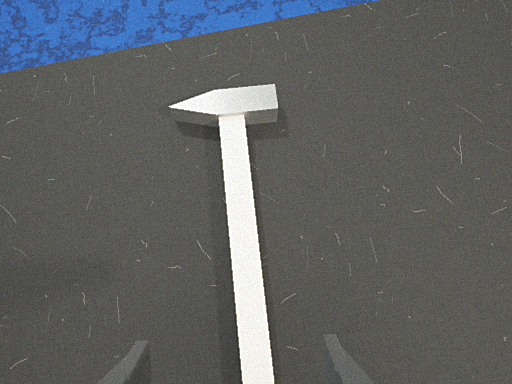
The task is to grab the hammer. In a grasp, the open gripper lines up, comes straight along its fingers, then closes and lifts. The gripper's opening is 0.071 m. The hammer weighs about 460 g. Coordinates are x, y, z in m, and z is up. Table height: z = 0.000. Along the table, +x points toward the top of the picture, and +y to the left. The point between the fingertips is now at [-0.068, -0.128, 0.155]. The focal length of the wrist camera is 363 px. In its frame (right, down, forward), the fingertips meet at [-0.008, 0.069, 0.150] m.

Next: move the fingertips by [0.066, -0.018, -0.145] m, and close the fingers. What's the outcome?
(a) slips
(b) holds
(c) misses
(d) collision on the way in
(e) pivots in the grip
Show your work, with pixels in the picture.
Open fingertips: [227, 252] and [311, 249]
Their height above the table: 0.010 m
Way in: clear.
The fingers overlap it by 0.014 m from their tips.
Width at the pads: 0.027 m
Once gripped, the pads press on it about 10° from head-on.
Weight: about 460 g
Center of mass: [235, 124]
That's more twist than the pads can resist.
Answer: e
